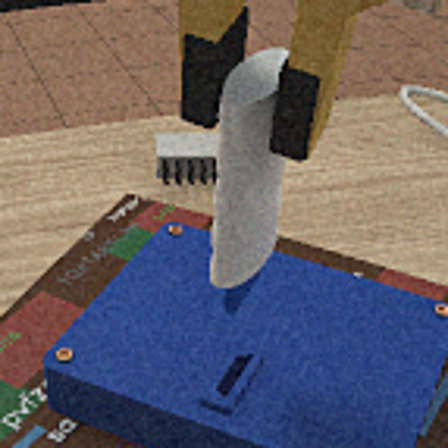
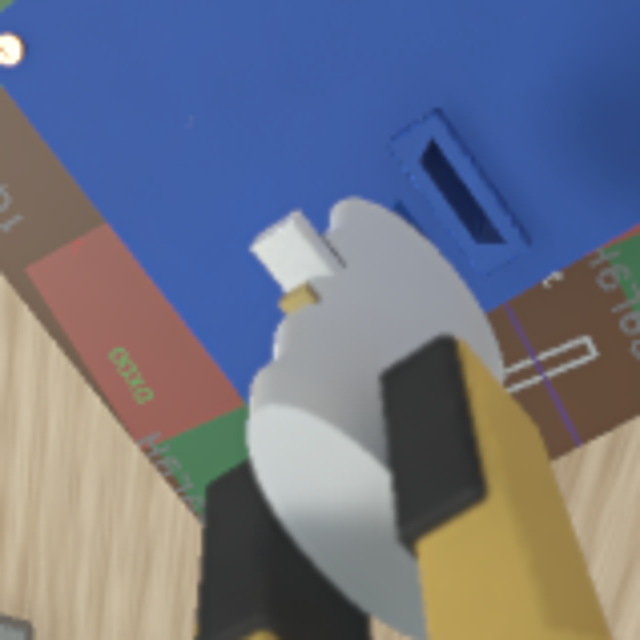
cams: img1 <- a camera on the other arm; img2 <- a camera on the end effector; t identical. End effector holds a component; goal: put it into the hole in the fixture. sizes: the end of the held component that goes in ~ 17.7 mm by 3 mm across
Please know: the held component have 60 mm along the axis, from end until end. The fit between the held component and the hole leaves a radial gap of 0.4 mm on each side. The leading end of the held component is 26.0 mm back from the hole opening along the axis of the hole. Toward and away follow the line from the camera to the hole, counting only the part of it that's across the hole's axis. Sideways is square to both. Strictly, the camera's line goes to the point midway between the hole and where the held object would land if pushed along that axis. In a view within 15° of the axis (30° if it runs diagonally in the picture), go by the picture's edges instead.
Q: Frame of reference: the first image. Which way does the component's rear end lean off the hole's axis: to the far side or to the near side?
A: Near side
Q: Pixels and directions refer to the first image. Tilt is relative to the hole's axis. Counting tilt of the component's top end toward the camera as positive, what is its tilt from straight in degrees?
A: 5°
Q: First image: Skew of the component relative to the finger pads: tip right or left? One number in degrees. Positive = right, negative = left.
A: 6
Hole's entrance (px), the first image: (233, 373)
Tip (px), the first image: (240, 295)
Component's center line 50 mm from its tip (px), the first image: (256, 117)
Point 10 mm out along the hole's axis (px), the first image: (236, 344)
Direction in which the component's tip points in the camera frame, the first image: [-0.02, 0.70, 0.72]
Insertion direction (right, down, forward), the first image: [-0.03, 0.75, 0.66]
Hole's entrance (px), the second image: (458, 197)
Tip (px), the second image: (430, 258)
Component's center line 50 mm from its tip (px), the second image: (377, 468)
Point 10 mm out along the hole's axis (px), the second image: (449, 218)
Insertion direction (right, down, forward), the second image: [0.26, -0.45, 0.86]
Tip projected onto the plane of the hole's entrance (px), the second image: (458, 197)
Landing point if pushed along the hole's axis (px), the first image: (232, 373)
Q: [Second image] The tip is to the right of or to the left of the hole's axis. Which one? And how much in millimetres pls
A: 0.0 mm
